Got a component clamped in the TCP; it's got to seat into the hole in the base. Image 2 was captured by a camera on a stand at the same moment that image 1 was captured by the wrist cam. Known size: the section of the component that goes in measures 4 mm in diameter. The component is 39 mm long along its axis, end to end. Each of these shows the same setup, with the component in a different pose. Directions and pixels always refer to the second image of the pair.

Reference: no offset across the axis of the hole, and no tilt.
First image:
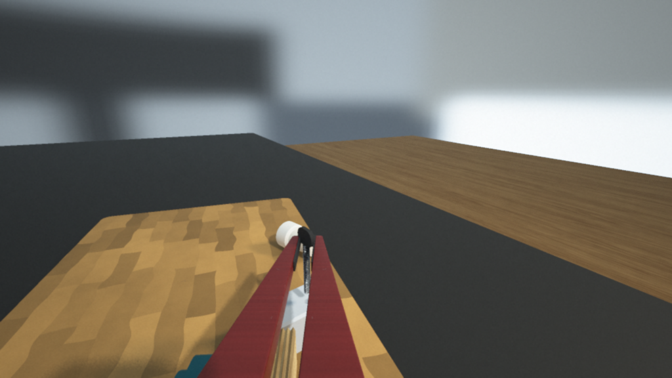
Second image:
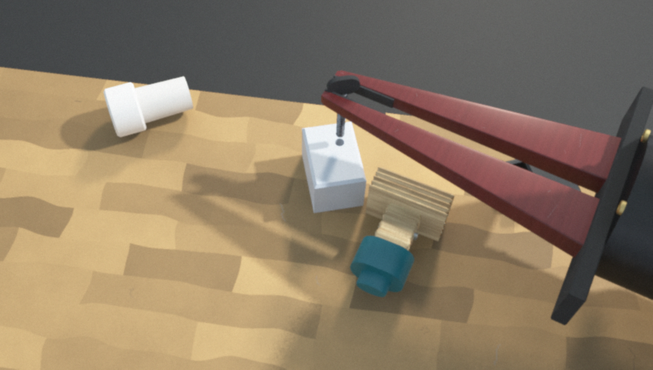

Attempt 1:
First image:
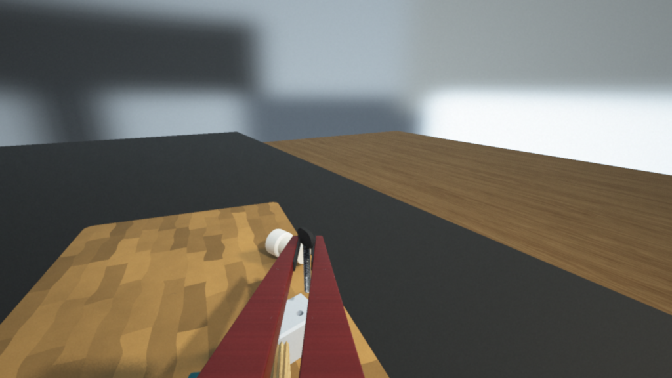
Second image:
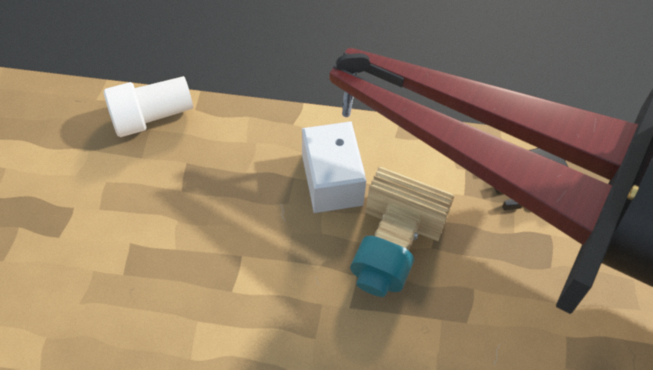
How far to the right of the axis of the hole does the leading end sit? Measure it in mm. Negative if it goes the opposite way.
2.0
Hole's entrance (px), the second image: (339, 142)
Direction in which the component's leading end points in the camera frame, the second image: [-0.06, 0.51, 0.86]

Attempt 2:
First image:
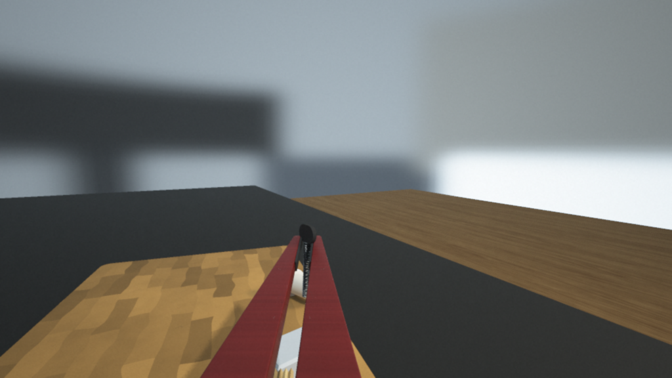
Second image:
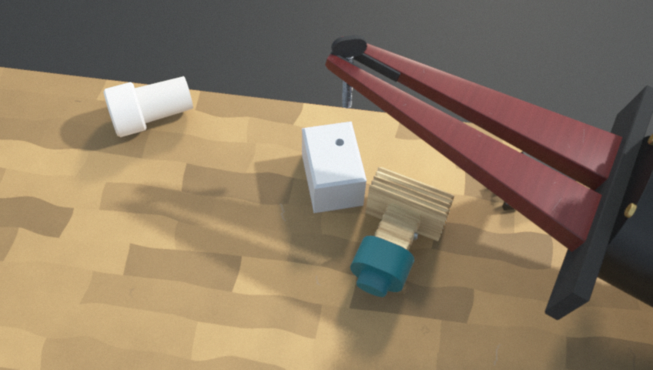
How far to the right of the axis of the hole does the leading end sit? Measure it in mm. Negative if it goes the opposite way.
2.0
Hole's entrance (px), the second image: (339, 142)
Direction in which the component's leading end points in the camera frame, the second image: [0.00, 0.57, 0.82]

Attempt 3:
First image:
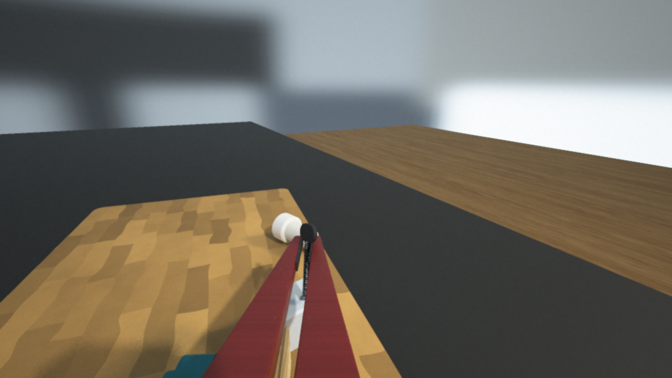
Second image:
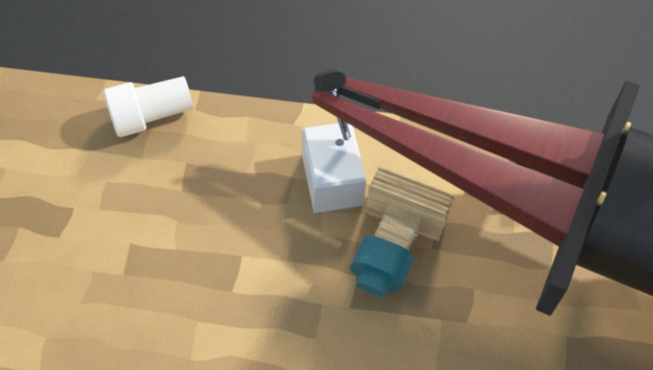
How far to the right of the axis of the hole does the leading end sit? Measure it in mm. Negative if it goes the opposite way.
3.4
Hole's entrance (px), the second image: (339, 142)
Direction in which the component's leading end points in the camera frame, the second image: [0.23, 0.65, 0.72]

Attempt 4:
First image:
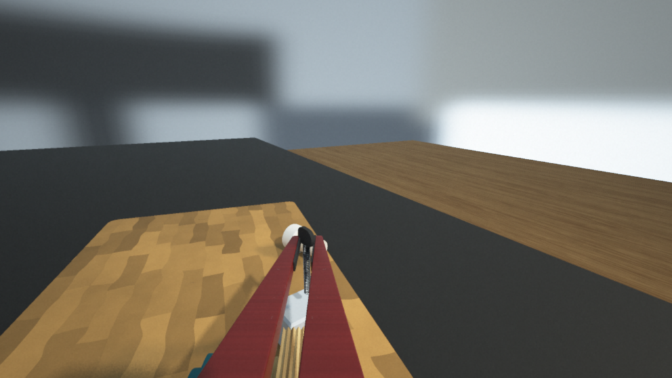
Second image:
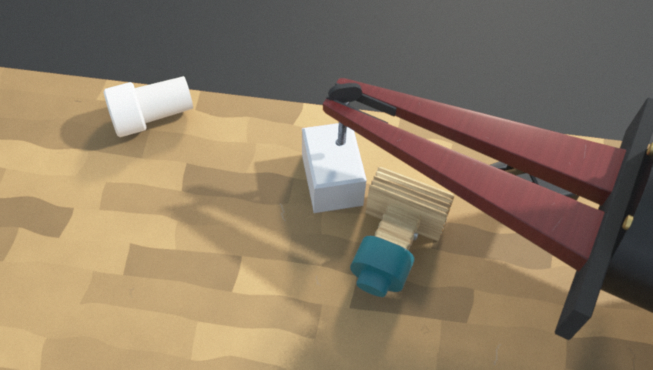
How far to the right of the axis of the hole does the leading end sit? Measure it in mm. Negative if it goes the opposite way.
0.9
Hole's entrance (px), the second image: (339, 142)
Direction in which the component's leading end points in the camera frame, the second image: [-0.02, 0.53, 0.85]

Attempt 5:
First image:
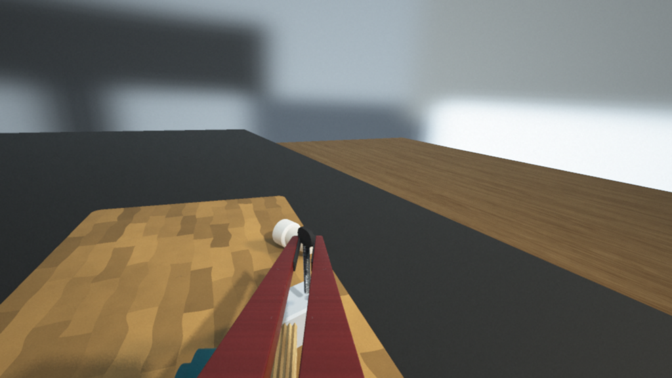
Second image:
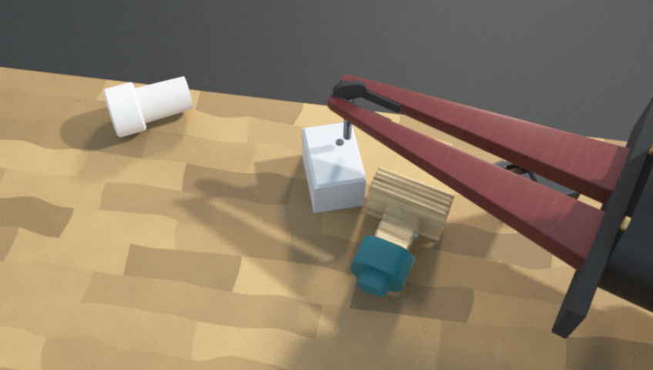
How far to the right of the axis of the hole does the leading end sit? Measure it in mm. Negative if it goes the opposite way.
3.2
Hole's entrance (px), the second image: (339, 142)
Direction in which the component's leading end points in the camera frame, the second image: [0.00, 0.50, 0.87]
